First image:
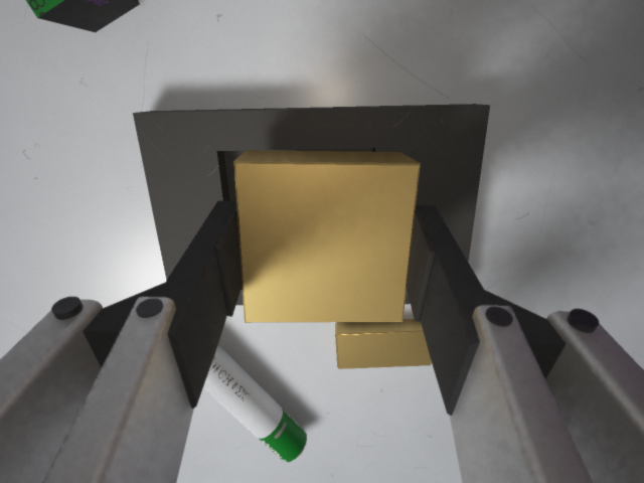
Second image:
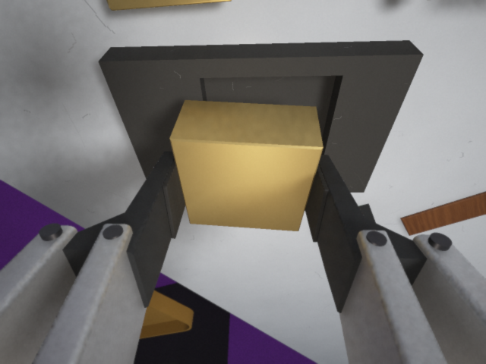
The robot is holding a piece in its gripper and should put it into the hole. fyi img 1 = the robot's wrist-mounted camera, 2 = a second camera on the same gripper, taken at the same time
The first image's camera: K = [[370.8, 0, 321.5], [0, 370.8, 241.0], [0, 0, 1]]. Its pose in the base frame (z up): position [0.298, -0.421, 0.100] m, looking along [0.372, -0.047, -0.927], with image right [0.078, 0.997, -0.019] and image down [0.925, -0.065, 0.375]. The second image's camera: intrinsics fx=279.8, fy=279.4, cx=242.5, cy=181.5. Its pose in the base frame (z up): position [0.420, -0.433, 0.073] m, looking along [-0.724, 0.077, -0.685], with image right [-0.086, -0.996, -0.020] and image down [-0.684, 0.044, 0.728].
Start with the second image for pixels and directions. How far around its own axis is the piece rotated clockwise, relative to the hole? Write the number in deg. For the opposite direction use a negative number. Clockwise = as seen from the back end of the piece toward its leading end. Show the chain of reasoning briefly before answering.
Across its leading end, its midline runs from [194, 148] to [303, 154]
Matched to the hole, that would run from [194, 150] to [303, 153]
So it's rolled about 2° clockwise
=> 2
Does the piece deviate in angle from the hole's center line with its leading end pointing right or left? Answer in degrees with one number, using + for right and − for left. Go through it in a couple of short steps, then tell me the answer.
Leading end at [248, 151]
20 mm back along its center line: [245, 185]
If it were straight, that would be at [248, 185]
The difference has a component of 3.0 px left
At about 2.56 px/mm, that's 3.0 / 2.56 = 1.2 mm
Its back end leans asin(1.2 / 20) = 3° that way, so its leading end points right
=> 3
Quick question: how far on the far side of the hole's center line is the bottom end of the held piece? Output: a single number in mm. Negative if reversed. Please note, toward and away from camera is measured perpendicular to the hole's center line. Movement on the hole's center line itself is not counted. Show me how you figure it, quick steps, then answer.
The second image: leading end at [248, 151], hole at [268, 134]
The first image: leading end at [322, 223], hole at [299, 224]
Let g be the gap along the axis, d the offset away from the second image's camera, and s the offset to the right in the second image
s ≈ -9.0 mm
In the second image it looks 6.6 mm out along the axis: 0.61 g + 0.79 d + 0.05 s = 6.6
In the first image it looks -2.2 mm out along the axis: 0.34 g - 0.9 d + 0.27 s = -2.2
Solving: g = 8.0 mm, d = 2.8 mm
=> 2.8
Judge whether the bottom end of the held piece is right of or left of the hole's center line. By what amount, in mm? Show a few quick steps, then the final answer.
Leading end at [248, 151], hole at [268, 134]
Gap along the axis ≈ 7.9 mm
Pushed straight in, it lands at [248, 140]
Its miss has a component of 19.8 px left
Scale that way ≈ 2.21 px/mm
Offset = 19.8 / 2.21 = 9.0 mm
=> 9.0 mm left
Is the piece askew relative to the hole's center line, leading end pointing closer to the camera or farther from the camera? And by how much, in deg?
1° closer
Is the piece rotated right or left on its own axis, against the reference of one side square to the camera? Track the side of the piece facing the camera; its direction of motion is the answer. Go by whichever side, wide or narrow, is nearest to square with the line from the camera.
left
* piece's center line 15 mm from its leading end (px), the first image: [324, 238]
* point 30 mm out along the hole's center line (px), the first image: [291, 258]
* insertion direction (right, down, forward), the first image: [0.02, -0.37, 0.93]
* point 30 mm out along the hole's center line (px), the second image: [271, 183]
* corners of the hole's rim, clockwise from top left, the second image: [199, 78], [343, 75], [318, 176], [214, 177]
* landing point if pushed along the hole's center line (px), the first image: [323, 216]
